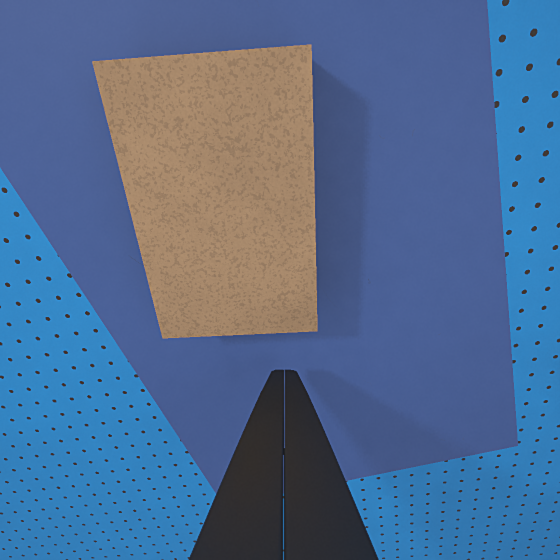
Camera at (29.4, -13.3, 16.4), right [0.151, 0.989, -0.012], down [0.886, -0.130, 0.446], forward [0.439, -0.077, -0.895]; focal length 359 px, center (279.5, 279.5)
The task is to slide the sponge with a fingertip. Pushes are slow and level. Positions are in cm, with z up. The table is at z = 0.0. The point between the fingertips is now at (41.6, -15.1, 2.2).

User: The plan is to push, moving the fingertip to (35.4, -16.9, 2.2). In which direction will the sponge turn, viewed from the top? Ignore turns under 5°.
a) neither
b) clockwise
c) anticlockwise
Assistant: b
